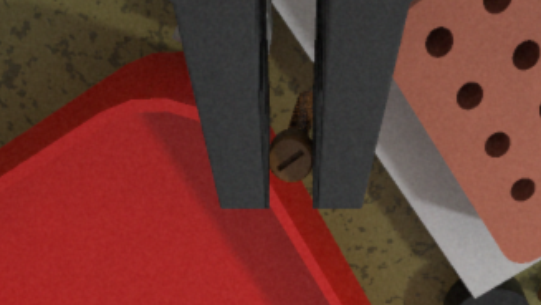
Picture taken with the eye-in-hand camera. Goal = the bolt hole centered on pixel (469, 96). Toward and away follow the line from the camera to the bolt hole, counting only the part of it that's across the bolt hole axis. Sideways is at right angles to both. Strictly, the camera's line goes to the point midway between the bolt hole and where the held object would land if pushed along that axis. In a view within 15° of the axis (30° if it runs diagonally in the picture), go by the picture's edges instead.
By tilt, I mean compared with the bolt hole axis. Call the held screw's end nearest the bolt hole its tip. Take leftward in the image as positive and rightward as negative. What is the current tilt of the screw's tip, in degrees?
-6°
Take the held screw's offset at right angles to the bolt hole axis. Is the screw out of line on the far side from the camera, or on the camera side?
On the camera side, 14 mm.
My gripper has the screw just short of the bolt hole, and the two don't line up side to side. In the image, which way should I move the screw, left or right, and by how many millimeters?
Right, 30 mm
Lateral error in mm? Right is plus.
-30 mm
